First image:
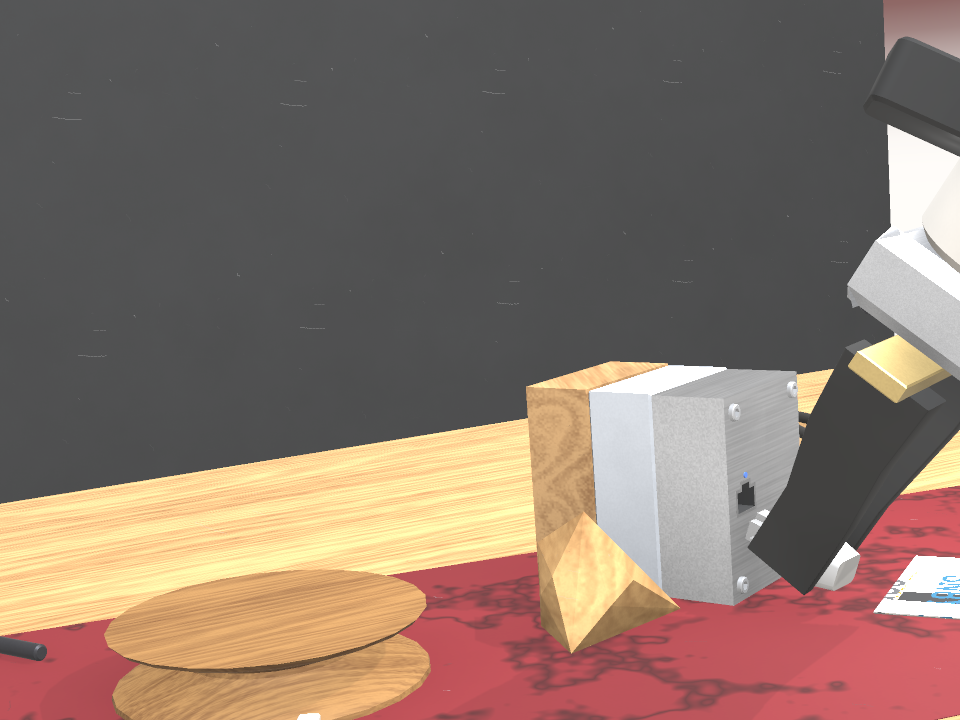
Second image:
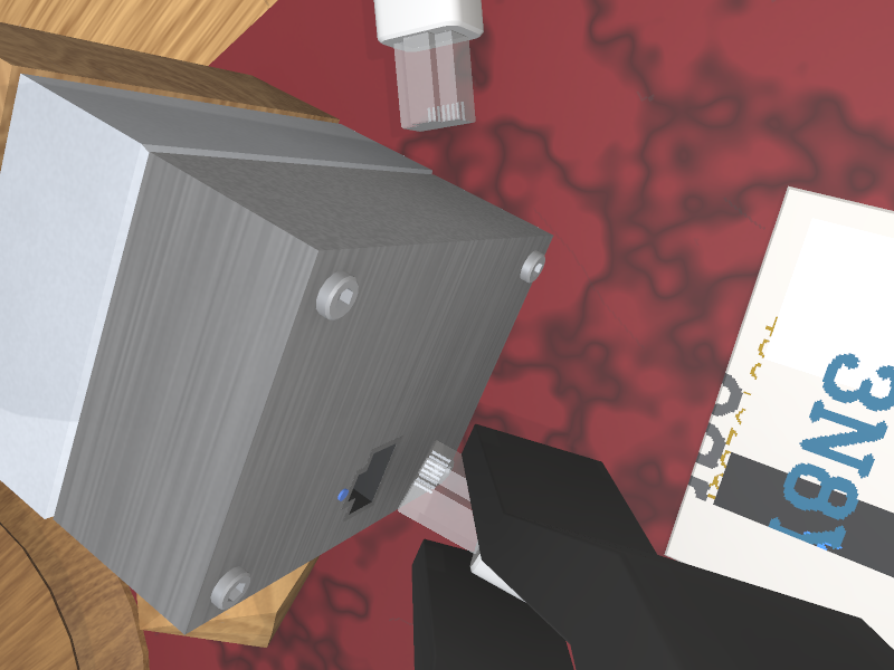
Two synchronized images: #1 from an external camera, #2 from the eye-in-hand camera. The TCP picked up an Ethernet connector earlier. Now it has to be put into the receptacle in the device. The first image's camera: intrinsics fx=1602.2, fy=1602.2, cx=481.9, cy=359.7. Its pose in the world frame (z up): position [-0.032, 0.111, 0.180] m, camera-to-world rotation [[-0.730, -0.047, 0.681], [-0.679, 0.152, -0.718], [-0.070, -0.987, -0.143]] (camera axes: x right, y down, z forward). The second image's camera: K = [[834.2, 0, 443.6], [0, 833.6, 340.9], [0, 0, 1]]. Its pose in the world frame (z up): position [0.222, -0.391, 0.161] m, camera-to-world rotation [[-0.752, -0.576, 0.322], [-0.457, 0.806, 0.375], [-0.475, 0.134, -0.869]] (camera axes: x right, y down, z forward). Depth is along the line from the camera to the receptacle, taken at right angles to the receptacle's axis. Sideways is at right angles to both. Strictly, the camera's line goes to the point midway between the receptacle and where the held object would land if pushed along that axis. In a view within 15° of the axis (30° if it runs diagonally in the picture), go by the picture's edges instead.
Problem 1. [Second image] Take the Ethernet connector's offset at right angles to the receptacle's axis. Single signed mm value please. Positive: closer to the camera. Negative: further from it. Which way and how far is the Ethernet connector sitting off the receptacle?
-7
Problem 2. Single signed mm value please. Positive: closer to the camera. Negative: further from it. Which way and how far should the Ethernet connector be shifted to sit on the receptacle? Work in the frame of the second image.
7
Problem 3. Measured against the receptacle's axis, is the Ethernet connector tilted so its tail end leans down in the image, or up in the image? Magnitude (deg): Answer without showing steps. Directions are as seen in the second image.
up, 5 degrees
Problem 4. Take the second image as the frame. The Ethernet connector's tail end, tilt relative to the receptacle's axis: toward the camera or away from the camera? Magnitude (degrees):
away, 20 degrees
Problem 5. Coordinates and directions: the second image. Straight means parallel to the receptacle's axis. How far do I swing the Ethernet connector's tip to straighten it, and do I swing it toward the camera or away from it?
20°, away from the camera
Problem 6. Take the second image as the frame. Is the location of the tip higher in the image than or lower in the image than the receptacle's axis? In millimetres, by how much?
higher, 4 mm
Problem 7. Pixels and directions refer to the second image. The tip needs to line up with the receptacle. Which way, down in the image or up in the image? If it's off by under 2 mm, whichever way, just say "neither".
down
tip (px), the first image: (756, 525)
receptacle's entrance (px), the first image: (746, 499)
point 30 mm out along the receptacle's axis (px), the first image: (831, 507)
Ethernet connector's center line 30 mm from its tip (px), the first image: (834, 566)
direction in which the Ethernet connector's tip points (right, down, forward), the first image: [-0.72, -0.37, 0.58]
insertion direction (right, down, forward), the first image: [-0.81, -0.03, 0.59]
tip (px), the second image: (416, 474)
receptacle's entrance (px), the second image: (372, 478)
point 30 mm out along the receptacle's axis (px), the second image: (530, 588)
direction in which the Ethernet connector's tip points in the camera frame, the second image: [-0.88, -0.48, 0.02]
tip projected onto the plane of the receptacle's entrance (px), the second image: (400, 464)
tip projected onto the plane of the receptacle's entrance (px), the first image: (747, 524)
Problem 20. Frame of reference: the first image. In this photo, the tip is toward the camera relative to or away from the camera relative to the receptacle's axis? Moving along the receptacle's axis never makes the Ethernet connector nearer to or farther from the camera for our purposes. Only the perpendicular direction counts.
away
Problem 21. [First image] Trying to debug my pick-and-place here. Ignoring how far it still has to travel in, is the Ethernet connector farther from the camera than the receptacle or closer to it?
Farther
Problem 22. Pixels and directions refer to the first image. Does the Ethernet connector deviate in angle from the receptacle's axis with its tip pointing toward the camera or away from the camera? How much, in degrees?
0 degrees
